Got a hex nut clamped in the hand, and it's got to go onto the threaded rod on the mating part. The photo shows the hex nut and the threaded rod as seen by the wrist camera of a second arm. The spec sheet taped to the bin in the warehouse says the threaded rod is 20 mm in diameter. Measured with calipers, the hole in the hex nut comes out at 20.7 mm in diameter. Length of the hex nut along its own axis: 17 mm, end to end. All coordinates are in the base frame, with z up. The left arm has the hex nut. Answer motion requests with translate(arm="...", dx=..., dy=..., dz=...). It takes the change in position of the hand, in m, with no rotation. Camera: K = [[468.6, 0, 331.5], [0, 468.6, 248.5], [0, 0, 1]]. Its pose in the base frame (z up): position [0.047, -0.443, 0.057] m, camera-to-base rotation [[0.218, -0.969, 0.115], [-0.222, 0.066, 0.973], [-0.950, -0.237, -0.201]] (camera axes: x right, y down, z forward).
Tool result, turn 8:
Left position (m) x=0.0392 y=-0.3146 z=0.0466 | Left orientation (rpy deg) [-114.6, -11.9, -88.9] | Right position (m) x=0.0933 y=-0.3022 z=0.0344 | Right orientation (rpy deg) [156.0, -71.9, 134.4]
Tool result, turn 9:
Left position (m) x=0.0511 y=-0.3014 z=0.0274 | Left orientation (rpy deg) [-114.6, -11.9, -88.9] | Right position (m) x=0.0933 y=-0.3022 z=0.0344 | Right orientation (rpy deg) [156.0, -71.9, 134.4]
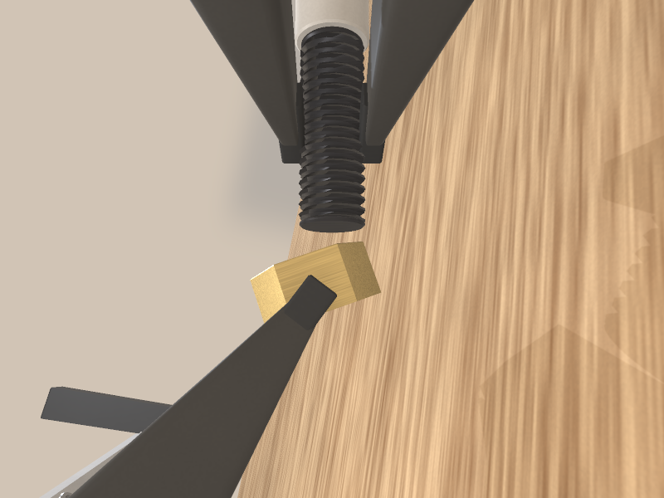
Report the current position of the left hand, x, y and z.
x=0.0511 y=-0.3014 z=0.0274
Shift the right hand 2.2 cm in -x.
translate(arm="right", dx=-0.0220, dy=0.0000, dz=0.0000)
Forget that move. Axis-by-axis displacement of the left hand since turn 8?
x=0.0119 y=0.0132 z=-0.0192
